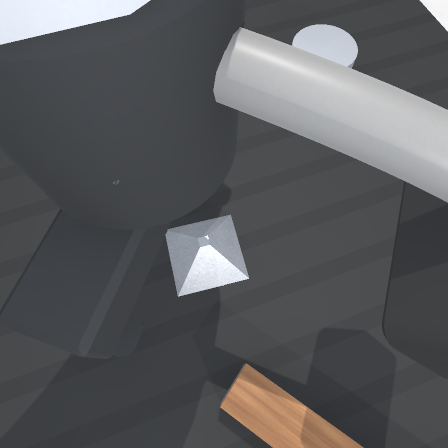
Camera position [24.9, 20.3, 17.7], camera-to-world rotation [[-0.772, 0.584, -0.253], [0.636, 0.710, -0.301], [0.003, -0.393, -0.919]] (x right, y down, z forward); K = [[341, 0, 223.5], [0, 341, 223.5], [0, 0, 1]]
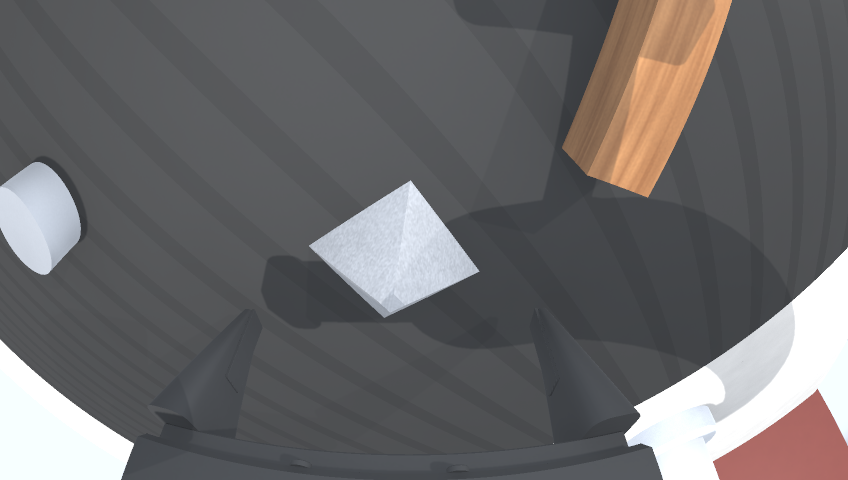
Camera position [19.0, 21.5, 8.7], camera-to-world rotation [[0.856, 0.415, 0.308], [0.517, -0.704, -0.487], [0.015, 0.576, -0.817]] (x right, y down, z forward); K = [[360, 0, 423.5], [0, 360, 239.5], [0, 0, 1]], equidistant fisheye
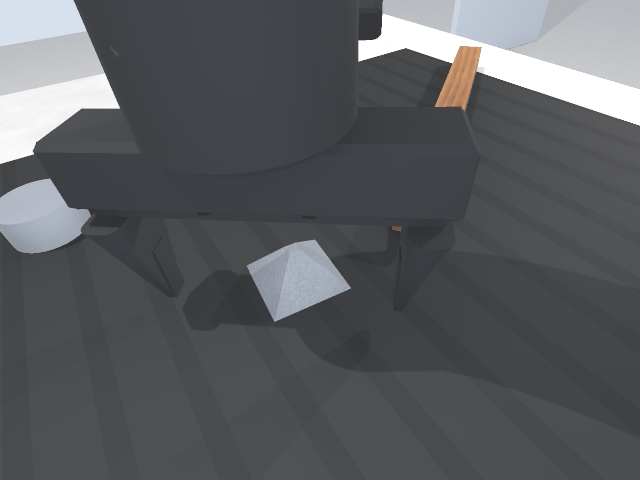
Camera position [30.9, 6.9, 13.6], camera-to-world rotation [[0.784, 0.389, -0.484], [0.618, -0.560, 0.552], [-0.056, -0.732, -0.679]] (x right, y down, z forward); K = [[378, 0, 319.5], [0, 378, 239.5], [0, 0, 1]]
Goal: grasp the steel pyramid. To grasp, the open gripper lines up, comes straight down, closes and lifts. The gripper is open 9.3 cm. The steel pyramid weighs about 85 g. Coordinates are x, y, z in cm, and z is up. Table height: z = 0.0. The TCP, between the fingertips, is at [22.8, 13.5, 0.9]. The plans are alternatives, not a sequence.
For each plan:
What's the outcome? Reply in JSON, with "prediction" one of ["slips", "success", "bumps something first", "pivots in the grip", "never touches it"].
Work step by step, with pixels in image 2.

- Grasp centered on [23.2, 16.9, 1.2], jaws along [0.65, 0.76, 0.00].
Open fingertips: [312, 303] and [621, 220]
Their height above the table: 1.2 cm
Way in: clear.
The fingers overlap it by 0.7 cm from their tips.
They meet a corner or a slope.
That's too steep for friction to hold.
Answer: {"prediction": "slips"}

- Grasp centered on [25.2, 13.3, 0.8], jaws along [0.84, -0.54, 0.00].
Open fingertips: [381, 254] and [490, 401]
Their height above the table: 0.8 cm
Way in: a finger hits the steel pyramid at [394, 258].
Answer: {"prediction": "bumps something first"}
